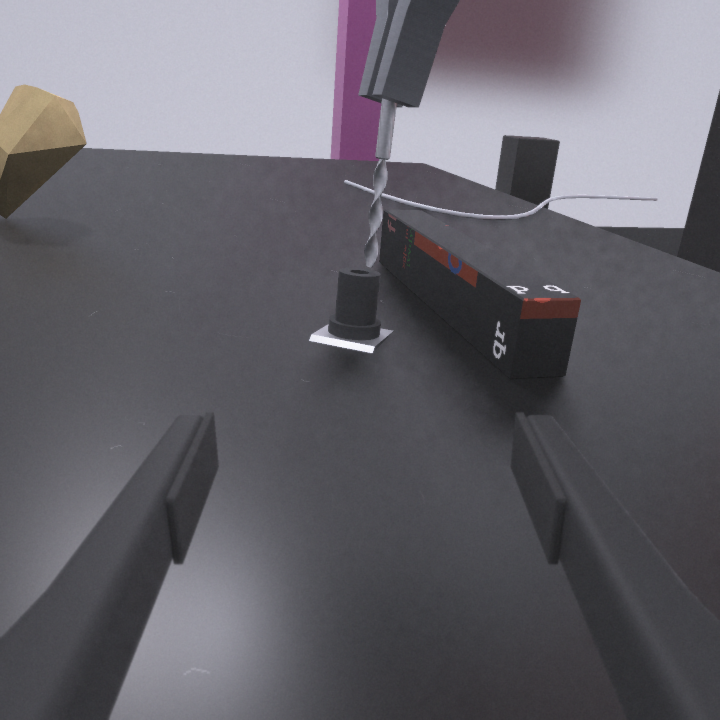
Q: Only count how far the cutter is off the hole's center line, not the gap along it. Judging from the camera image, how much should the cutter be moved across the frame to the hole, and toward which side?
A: 3.1 mm toward the left
